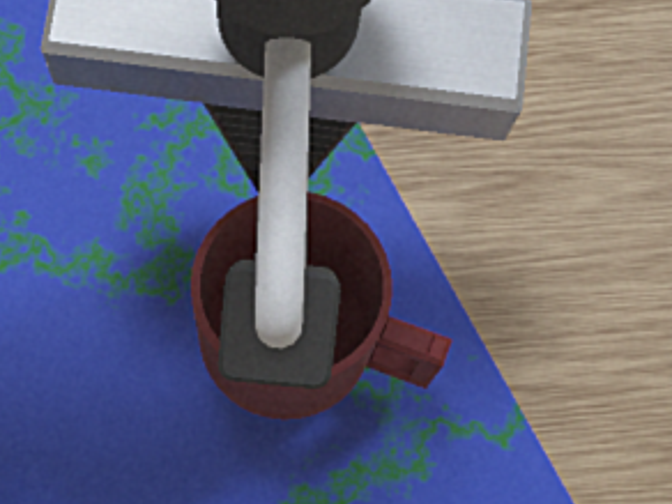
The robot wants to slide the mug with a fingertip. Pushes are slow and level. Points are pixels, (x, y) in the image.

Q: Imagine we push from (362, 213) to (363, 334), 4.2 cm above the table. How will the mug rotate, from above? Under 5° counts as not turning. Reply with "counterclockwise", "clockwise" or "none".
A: clockwise

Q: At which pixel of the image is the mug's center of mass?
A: (300, 320)

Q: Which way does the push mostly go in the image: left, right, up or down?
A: down
